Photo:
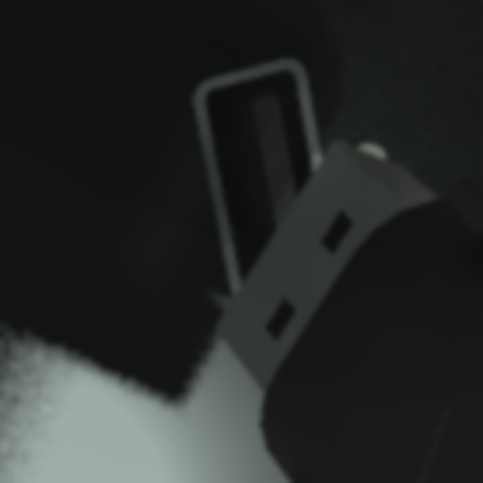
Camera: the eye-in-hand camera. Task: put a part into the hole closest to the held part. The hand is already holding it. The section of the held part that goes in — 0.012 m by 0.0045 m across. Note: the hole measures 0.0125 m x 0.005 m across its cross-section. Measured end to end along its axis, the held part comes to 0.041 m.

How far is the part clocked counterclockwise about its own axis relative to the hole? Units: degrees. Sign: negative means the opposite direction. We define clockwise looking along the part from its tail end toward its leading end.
-39
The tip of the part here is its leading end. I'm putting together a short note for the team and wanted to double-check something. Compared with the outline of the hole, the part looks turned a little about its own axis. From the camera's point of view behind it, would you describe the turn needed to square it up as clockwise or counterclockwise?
Counterclockwise
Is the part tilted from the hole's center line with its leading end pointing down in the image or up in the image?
up
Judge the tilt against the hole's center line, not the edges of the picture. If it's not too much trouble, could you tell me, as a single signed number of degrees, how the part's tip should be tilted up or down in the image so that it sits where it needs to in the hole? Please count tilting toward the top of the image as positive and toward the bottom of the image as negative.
-10°
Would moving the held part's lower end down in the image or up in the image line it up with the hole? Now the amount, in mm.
2.2 mm up
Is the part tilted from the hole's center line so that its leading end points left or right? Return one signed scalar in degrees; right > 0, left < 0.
-3
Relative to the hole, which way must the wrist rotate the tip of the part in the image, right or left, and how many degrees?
Right, 3 degrees
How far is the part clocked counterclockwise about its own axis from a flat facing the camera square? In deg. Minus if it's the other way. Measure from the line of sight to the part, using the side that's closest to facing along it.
+22
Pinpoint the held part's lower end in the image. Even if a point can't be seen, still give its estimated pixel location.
[307, 249]
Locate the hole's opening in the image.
[268, 186]
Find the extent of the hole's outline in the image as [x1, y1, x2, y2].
[201, 66, 333, 303]
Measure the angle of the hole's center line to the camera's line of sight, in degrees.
20
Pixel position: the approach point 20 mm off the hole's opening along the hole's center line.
[393, 267]
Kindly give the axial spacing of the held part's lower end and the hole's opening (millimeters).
6.2
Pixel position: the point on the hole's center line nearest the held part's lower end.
[303, 209]
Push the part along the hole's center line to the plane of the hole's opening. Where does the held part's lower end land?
[272, 225]
